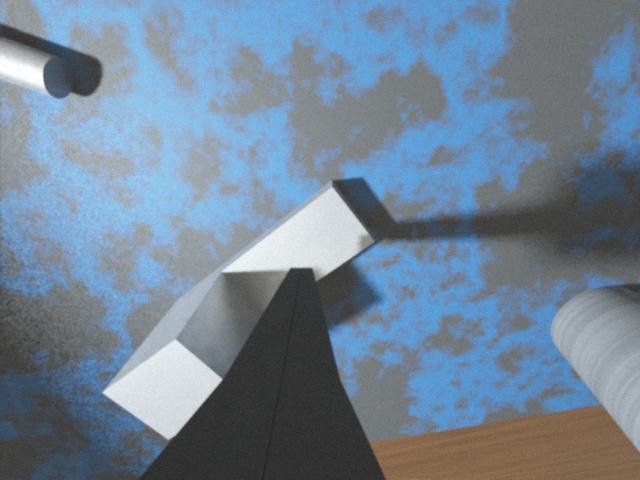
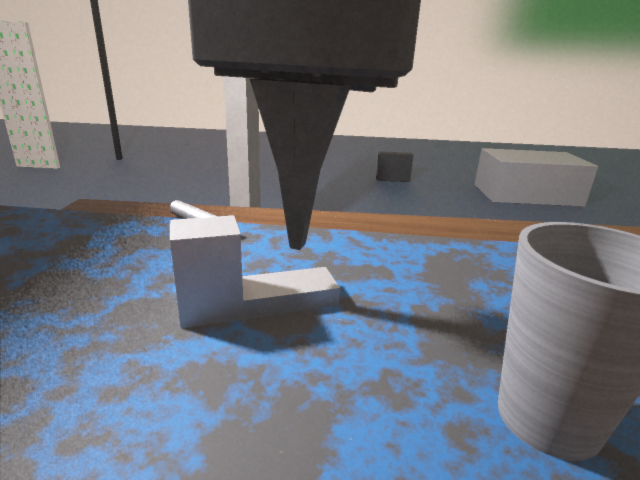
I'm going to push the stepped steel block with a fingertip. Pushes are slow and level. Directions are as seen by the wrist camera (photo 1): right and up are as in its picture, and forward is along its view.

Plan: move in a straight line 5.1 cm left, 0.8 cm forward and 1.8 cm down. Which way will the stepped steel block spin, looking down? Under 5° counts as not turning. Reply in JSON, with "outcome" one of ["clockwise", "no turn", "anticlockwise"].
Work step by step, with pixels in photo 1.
The push goes from (302, 276) to (189, 314).
In photo 1, it goes mostly left.
The center of mass is at (230, 311). Projected to the push's height, it's at (219, 335).
The push's line passes above the center of mass.
Pushing left, above the center of mass, turns it counterclockwise.
Answer: {"outcome": "anticlockwise"}
